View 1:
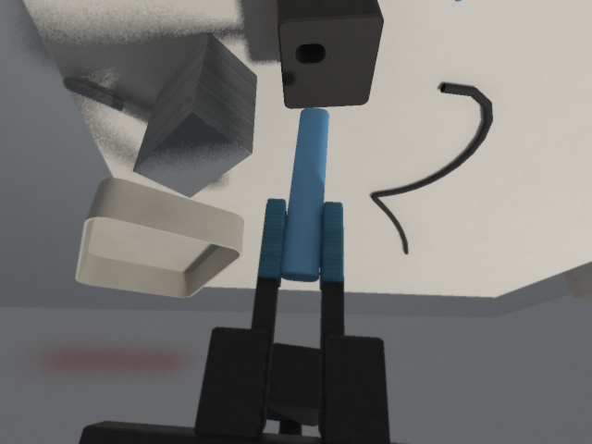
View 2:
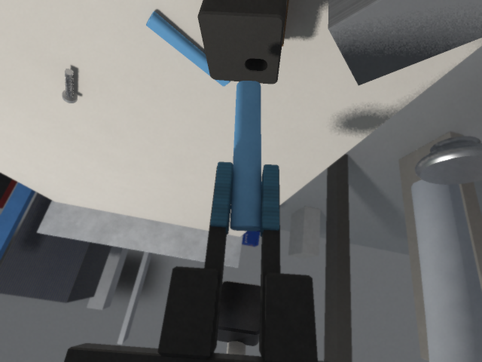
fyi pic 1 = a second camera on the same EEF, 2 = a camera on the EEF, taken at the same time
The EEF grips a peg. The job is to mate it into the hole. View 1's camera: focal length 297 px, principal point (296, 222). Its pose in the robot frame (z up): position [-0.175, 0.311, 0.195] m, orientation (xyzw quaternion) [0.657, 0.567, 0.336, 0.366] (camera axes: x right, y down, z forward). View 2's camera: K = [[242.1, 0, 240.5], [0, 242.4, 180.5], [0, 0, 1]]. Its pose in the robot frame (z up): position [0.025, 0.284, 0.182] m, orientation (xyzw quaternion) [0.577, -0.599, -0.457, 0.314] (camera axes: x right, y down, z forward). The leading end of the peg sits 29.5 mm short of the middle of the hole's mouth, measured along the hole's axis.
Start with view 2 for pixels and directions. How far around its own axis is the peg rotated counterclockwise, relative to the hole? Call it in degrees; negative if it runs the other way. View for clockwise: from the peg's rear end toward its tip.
-3
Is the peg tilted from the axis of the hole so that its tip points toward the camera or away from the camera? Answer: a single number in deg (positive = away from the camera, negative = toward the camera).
1
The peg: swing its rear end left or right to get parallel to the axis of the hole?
Left
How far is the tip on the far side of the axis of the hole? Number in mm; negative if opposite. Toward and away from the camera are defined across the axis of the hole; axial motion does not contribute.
-11.6
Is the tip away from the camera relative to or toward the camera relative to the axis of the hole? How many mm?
Toward, 11.6 mm
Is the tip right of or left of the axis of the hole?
Left
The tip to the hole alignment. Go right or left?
Right
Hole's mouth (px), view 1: (310, 54)
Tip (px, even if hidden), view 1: (314, 114)
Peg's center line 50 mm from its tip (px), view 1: (306, 201)
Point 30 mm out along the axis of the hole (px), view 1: (313, 93)
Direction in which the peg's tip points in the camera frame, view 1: [0.10, -0.86, 0.49]
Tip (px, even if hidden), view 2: (248, 85)
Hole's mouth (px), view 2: (256, 65)
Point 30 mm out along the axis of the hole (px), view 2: (250, 101)
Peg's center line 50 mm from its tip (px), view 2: (247, 164)
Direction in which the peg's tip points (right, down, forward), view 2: [0.03, -0.92, 0.40]
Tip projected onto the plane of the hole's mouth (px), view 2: (255, 49)
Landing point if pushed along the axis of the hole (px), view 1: (311, 76)
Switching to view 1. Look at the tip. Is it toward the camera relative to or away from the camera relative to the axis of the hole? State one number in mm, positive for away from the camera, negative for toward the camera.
11.8
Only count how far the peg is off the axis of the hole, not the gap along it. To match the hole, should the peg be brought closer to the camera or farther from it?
Closer
